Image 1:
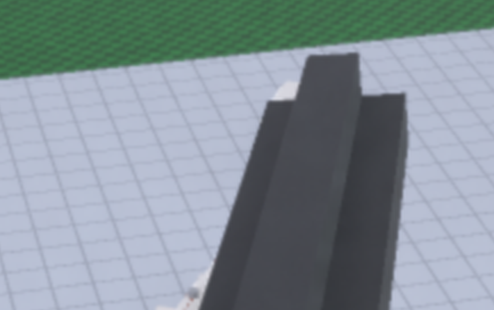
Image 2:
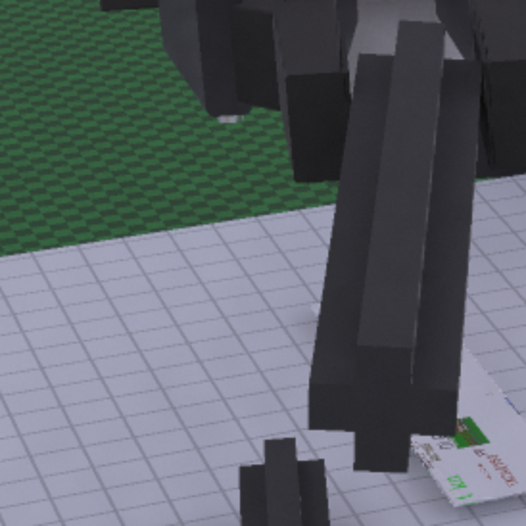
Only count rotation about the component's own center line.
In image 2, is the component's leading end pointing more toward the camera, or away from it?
Toward
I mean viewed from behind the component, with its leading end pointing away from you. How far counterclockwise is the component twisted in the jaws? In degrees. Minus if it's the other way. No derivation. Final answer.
5
